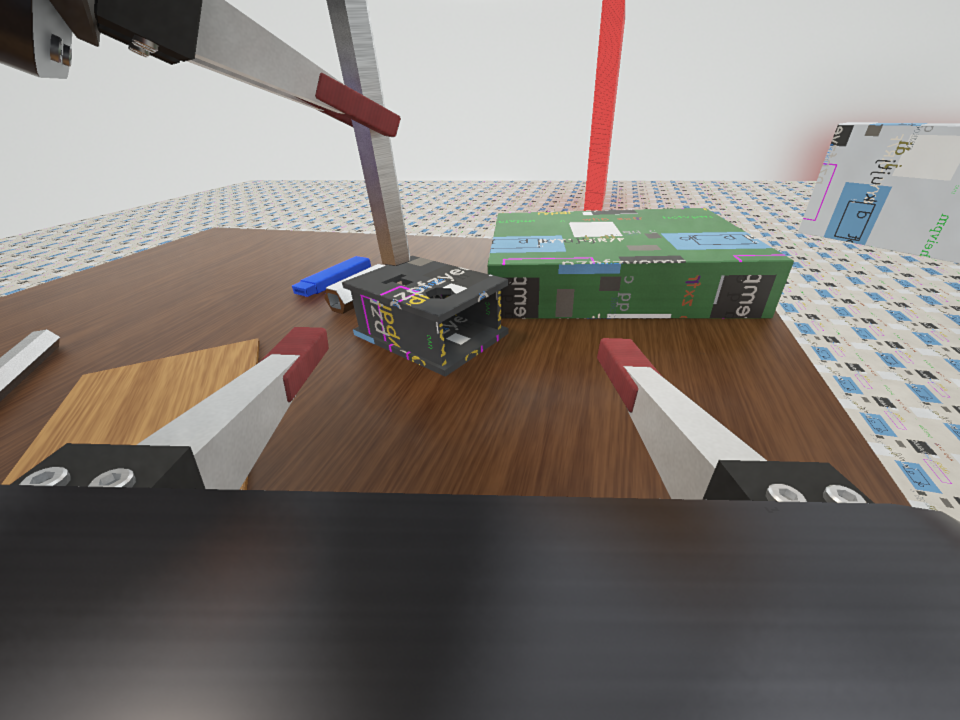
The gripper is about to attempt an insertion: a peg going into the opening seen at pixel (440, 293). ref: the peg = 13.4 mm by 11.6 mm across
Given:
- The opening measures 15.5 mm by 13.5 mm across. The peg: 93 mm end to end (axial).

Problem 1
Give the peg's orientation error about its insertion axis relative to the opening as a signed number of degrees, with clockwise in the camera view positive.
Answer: 14°
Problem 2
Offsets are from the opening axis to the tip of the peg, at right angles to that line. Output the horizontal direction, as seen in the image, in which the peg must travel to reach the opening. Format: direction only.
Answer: right
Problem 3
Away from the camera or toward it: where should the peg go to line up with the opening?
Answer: Away from it
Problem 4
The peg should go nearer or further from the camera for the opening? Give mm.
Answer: Further, 14.3 mm.
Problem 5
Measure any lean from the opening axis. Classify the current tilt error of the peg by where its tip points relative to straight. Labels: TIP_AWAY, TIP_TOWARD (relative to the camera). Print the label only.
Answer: TIP_AWAY
